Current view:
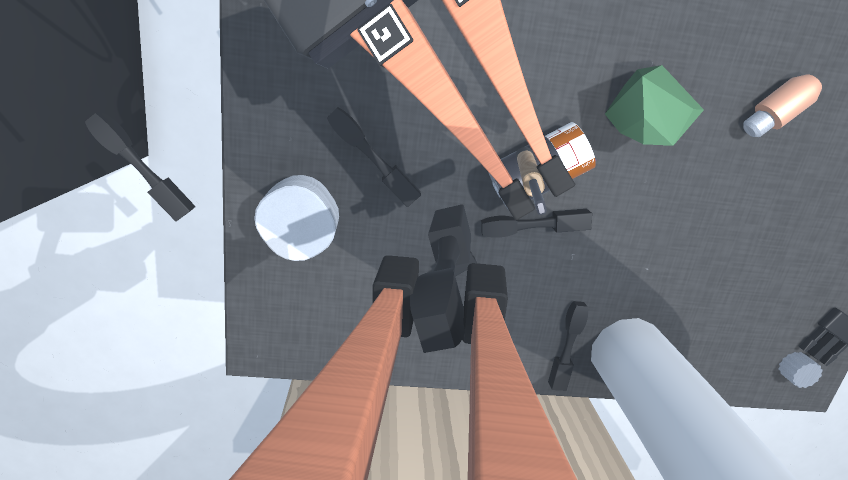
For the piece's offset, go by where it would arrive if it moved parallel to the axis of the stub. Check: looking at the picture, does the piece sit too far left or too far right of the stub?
Too far left
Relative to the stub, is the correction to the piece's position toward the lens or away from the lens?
Toward the lens
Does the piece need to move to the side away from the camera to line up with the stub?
No
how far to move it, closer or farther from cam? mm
closer, 3.7 mm
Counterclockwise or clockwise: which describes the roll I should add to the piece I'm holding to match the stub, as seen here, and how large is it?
Counterclockwise, 3°.
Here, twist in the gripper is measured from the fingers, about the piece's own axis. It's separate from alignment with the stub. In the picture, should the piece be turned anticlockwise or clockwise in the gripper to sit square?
clockwise
